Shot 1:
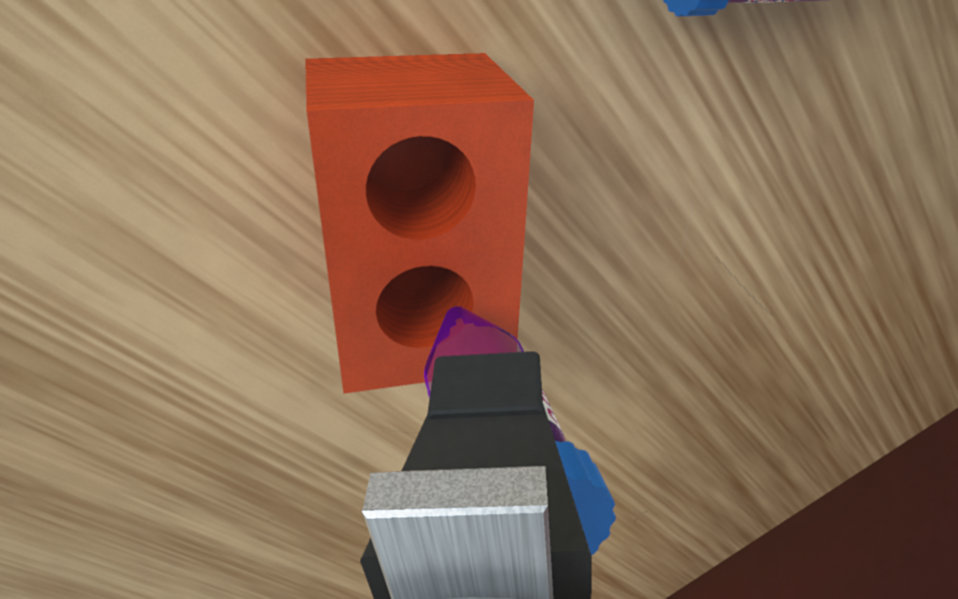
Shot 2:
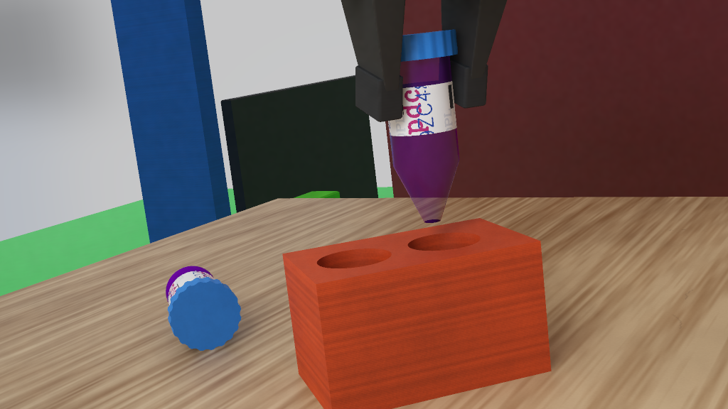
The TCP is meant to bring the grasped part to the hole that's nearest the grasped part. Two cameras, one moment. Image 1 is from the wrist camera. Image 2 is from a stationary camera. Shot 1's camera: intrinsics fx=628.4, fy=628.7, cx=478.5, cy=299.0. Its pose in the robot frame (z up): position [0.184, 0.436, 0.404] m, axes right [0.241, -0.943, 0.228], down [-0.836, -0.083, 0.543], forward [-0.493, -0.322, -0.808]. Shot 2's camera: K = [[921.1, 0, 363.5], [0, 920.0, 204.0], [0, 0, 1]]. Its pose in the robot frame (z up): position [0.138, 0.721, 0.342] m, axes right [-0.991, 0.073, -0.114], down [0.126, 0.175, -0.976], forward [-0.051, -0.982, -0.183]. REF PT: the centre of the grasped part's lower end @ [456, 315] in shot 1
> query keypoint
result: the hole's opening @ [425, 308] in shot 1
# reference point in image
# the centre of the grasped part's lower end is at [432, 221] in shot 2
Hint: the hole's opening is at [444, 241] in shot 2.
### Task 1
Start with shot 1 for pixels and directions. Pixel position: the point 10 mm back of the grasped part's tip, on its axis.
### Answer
[464, 338]

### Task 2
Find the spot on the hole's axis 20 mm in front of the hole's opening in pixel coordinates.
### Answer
[438, 353]

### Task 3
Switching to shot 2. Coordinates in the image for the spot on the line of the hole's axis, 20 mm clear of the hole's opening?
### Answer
[438, 187]

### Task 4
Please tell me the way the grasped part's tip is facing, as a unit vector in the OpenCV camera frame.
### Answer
[0.11, 0.98, 0.18]

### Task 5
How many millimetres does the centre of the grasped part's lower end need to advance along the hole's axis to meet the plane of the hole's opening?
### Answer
6.6 mm

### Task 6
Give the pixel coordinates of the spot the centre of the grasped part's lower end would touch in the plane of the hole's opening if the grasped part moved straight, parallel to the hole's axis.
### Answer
[434, 238]

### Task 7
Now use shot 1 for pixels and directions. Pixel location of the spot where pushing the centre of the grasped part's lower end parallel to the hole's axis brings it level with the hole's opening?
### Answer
[451, 302]

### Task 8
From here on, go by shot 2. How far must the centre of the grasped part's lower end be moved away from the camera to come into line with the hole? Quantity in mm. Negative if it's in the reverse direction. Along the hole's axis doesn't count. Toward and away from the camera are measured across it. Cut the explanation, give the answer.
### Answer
-6.5
